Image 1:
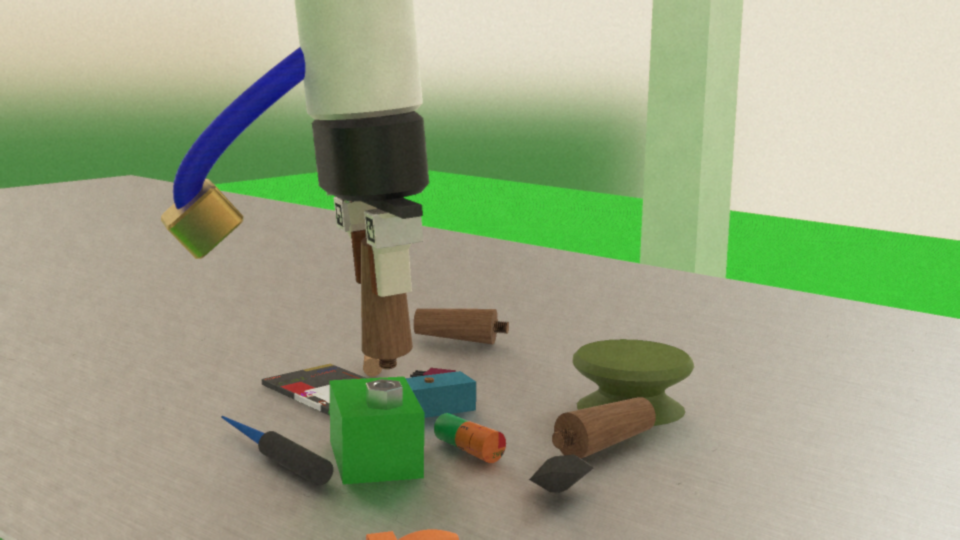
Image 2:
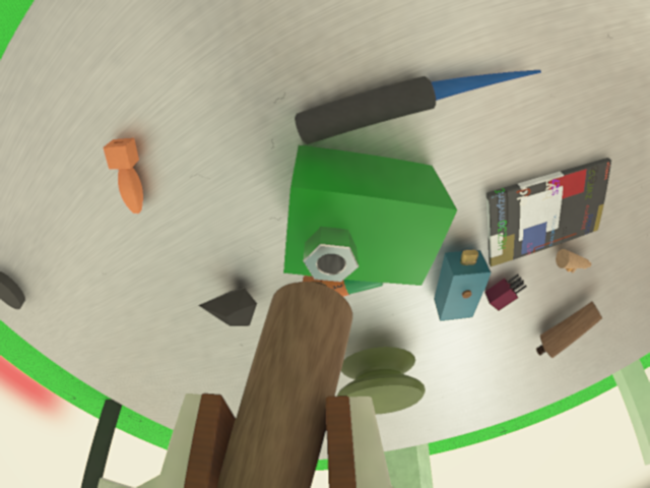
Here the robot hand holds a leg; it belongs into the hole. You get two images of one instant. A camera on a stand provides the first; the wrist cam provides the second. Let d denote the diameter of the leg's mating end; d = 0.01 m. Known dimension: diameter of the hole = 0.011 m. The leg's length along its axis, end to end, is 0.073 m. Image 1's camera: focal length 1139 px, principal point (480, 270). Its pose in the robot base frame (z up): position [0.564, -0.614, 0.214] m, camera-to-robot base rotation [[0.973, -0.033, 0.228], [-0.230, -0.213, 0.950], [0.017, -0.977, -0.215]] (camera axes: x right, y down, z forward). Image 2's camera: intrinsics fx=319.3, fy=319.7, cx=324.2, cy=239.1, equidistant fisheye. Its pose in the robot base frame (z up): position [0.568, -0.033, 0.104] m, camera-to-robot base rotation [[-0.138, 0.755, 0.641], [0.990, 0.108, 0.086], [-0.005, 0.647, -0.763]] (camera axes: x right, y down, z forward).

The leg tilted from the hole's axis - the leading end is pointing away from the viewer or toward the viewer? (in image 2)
Away
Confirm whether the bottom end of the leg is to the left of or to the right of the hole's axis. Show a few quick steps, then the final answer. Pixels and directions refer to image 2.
Leading end at (317, 290), hole at (331, 264)
Gap along the axis ≈ 12.5 mm
Pushed straight in, it lands at (317, 265)
Its miss has a component of 13.4 px to the left
Scale that way ≈ 2.61 px/mm
Offset = 13.4 / 2.61 = 5.1 mm
Answer: Left
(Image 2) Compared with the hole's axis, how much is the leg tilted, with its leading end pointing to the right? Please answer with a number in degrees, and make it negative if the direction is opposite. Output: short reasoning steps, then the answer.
Leading end at (317, 290)
50 mm back along its center line: (282, 420)
If it were straight, that would be at (313, 429)
The difference has a component of 30.4 px to the left
At about 3.82 px/mm, that's 30.4 / 3.82 = 8.0 mm
Its tail end leans asin(8.0 / 50) = 9° that way, so its leading end points to the right
Answer: 9
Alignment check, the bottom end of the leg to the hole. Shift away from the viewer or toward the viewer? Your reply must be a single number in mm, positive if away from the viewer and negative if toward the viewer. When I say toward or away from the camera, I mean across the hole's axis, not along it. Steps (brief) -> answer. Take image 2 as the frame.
Image 2: leading end at (317, 290), hole at (331, 264)
Image 1: leading end at (388, 365), hole at (384, 384)
Let g be the gap along the axis, d the offset away from image 2's camera, and s the offset to the right in image 2
s ≈ -5.1 mm
In image 2 it looks 9.3 mm out along the axis: 0.7 g + 0.71 d + 0.02 s = 9.3
In image 1 it looks 2.2 mm across the axis (right is positive): 0.96 d - 0.28 s = 2.2
Solving: g = 12.6 mm, d = 0.8 mm
Answer: -0.8
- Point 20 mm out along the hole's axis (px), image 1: (384, 349)
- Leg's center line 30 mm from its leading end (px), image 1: (385, 315)
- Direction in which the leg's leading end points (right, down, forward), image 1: [0.02, 0.92, 0.39]
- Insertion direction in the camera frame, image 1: [-0.02, 0.98, 0.21]
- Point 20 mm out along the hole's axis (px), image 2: (331, 306)
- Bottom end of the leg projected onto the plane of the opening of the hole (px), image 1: (388, 387)
